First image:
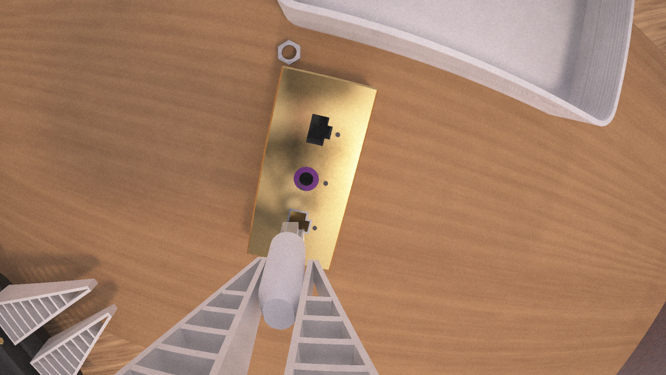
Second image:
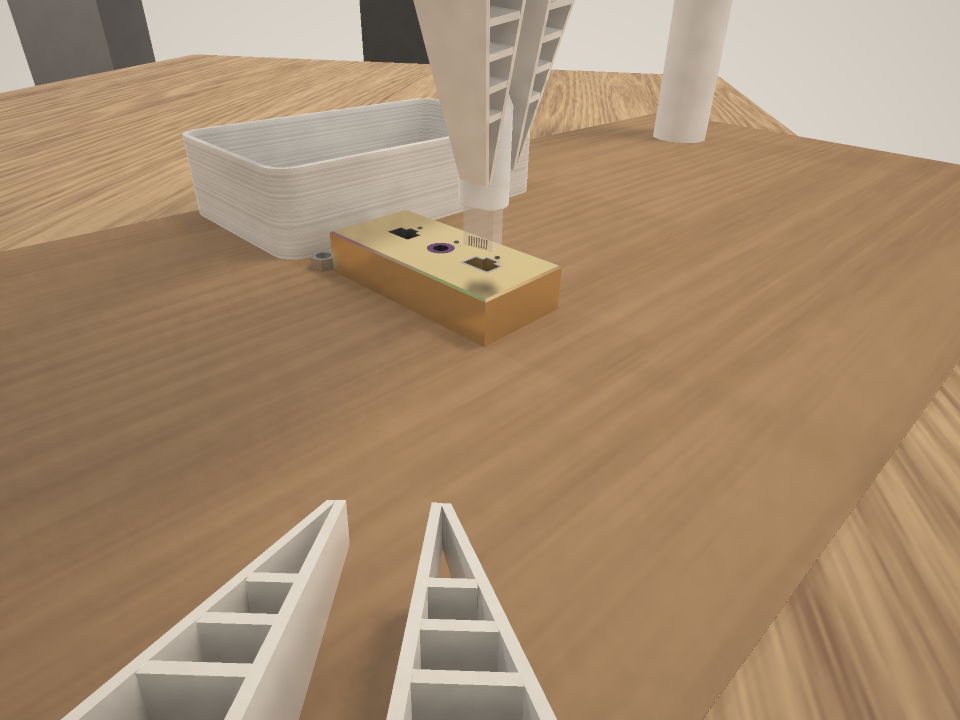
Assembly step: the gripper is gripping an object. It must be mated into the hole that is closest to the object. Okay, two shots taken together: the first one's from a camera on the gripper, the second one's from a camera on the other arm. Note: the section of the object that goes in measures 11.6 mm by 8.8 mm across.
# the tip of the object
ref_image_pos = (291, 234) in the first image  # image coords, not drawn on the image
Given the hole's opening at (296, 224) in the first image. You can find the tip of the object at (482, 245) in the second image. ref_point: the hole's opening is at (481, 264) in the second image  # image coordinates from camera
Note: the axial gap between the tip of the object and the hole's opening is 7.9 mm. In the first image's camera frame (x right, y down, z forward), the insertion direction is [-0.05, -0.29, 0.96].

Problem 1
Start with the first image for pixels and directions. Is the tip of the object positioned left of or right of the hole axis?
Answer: Left
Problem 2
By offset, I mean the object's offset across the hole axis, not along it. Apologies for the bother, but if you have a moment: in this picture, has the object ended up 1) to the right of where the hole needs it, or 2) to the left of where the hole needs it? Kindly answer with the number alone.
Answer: 2
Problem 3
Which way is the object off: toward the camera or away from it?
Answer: Away from the camera, 1.5 mm.
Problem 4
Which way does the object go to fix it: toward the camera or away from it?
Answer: Toward the camera, 1.5 mm.
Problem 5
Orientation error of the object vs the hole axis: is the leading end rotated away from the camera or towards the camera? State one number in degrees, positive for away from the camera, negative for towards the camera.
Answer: 0
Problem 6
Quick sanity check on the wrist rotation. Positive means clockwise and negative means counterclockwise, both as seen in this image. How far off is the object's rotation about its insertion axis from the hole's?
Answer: -13°
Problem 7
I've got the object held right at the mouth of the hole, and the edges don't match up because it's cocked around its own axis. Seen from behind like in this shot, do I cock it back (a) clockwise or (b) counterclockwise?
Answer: a
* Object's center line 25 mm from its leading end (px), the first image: (286, 265)
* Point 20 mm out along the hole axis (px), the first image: (293, 245)
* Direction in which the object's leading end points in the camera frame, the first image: [-0.05, -0.30, 0.95]
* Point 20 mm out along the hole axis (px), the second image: (482, 210)
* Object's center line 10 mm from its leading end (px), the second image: (483, 218)
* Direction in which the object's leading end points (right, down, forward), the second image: [-0.03, 0.85, 0.53]
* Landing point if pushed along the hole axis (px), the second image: (481, 266)
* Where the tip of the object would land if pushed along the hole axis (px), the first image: (292, 226)
